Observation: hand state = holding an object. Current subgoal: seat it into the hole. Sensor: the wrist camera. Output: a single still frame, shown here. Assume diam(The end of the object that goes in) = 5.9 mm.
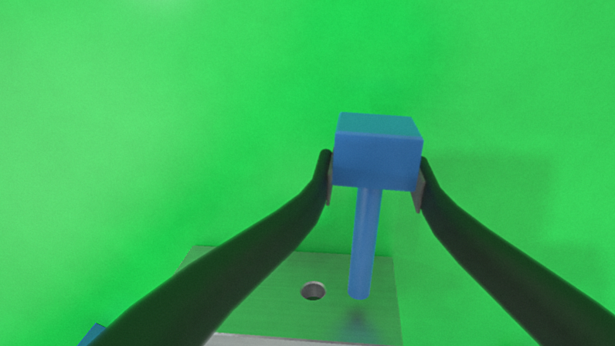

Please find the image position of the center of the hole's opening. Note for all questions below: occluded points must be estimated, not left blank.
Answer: (313, 290)
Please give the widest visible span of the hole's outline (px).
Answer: 24
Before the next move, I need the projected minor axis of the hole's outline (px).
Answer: 17
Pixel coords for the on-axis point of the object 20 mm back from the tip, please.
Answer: (365, 228)
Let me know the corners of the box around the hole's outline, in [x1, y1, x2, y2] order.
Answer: [301, 282, 325, 299]
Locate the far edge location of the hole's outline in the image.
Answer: (314, 282)
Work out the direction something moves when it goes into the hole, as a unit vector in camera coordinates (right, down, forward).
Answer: [-0.01, 0.89, 0.46]
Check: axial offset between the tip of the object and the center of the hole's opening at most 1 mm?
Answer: No
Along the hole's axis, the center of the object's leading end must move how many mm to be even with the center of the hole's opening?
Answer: 5.0 mm
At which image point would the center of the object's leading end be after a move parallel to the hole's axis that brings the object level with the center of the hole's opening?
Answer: (357, 305)
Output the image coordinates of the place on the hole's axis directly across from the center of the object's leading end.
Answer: (313, 277)
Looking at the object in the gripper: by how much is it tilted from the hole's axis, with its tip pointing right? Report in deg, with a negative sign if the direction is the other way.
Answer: -2.3
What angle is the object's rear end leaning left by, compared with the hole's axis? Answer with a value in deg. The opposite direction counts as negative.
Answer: -2.3
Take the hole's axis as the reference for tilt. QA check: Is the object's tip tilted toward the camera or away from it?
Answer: The tip is tilted 2.7° toward the camera.
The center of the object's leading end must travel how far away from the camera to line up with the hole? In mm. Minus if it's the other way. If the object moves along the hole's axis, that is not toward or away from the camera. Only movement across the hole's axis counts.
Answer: +5.2
